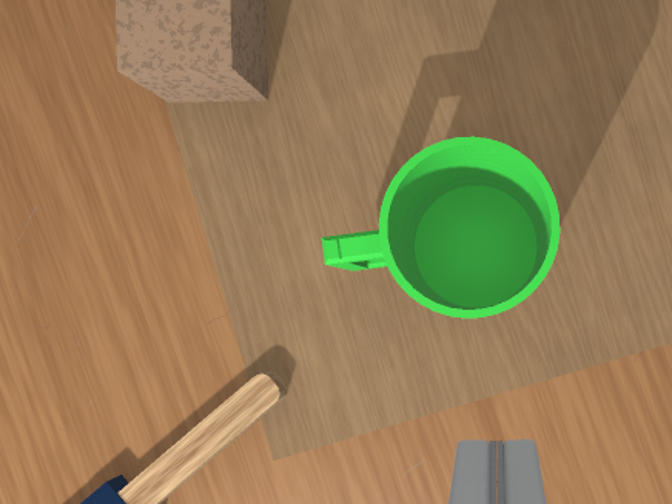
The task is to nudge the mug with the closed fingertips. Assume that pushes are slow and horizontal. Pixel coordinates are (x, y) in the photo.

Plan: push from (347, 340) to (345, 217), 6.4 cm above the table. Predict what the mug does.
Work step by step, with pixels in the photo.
In the photo, it goes mostly up.
The center of mass is at (461, 241). Projected to the push's height, it's at (457, 235).
The push's line passes left of the center of mass.
Pushing up, left of the center of mass, turns it clockwise.
Answer: It slides, and turns clockwise by about 25° (seen from above).
